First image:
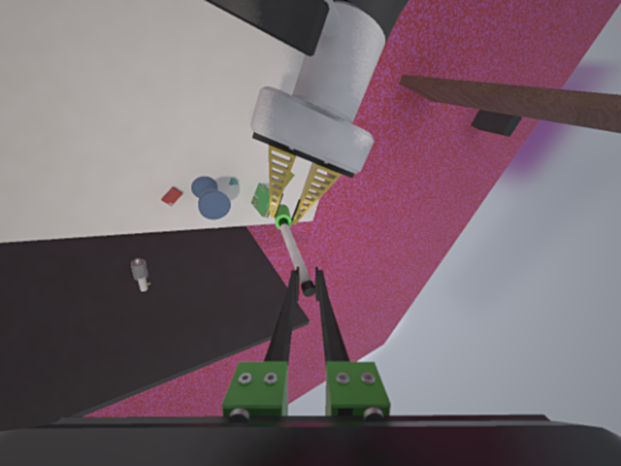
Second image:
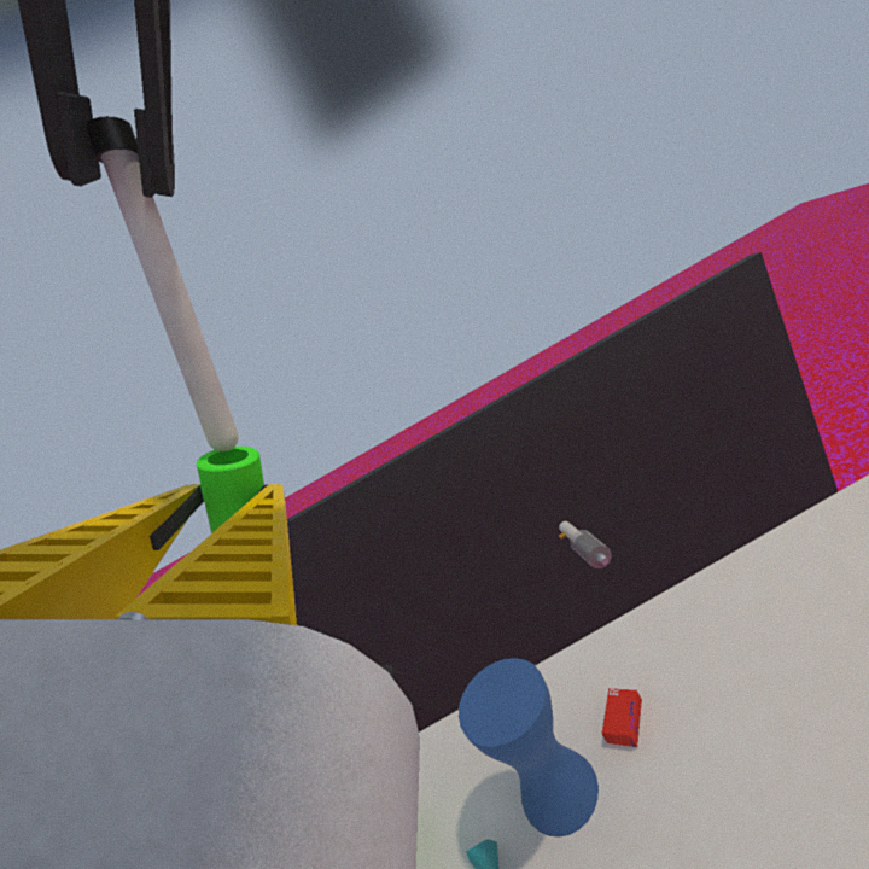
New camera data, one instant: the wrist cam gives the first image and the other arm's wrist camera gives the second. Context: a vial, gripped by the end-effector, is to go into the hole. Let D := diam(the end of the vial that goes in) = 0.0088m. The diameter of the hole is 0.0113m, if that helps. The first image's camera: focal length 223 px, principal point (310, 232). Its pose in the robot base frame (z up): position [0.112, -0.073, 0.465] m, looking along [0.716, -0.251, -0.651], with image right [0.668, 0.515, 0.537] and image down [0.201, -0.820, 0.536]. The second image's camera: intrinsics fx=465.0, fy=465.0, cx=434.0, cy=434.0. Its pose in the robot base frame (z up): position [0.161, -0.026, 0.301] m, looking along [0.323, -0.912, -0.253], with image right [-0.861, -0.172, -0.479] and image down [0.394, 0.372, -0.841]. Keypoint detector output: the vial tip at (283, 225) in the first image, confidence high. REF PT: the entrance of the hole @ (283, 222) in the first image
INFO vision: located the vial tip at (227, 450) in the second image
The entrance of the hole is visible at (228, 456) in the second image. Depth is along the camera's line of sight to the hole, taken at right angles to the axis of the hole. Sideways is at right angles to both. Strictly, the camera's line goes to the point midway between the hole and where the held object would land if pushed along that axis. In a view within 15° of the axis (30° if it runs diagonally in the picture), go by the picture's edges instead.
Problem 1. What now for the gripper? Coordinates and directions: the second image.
Swing the vial's rear end 9 degrees to the right and 16 degrees toward the viewer, pivoting on its leading end. Shift the vial 3.5 mm toward the viewer. Then push it straight in.
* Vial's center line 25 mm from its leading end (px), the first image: (289, 240)
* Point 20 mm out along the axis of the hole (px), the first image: (284, 229)
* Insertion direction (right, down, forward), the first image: [-0.15, -0.37, 0.92]
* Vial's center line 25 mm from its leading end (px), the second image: (198, 369)
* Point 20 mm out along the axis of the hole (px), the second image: (216, 391)
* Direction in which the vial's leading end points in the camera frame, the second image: [0.26, 0.95, 0.19]
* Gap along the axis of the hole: 0.6 mm
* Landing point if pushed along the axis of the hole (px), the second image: (228, 452)
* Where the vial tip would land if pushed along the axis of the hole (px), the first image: (283, 225)
